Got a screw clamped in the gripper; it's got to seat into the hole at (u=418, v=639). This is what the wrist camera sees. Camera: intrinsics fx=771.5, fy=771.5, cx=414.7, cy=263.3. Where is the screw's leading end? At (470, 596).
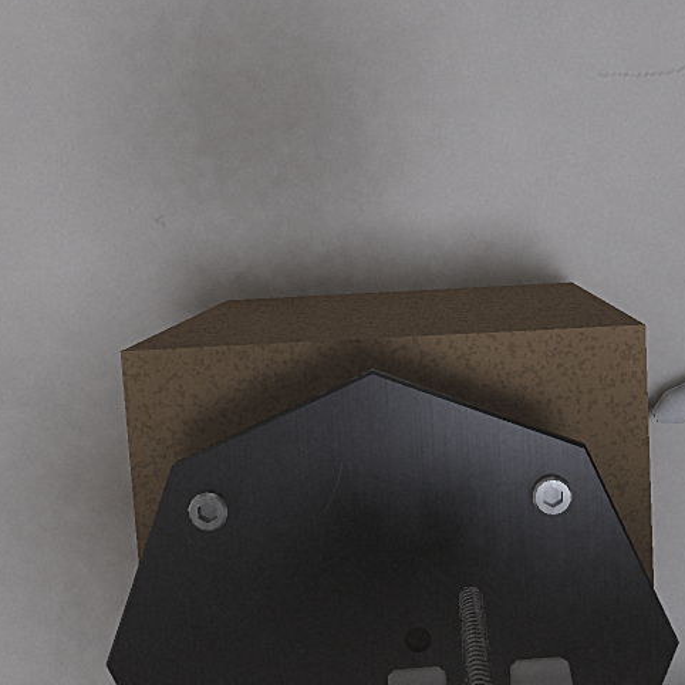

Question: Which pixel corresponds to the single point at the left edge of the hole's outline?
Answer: (404, 639)
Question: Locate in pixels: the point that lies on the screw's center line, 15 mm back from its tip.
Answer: (477, 671)
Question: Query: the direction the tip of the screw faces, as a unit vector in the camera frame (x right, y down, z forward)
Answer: [0.02, -0.08, 1.00]
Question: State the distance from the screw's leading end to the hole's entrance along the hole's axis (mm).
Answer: 9.6 mm
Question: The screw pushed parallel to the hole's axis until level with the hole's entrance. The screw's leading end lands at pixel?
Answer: (467, 560)
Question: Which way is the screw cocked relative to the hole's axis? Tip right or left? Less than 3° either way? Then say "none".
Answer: none
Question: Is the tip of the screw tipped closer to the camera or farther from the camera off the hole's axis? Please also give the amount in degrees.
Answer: 0.0°
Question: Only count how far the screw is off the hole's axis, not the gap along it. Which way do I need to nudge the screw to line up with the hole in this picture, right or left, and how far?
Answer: Left, 6.9 mm
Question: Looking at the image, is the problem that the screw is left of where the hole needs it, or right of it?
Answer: It's right of it.
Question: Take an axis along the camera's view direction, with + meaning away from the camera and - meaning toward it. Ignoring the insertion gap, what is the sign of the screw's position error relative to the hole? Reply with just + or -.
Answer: -
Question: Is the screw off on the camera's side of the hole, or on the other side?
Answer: the camera's side
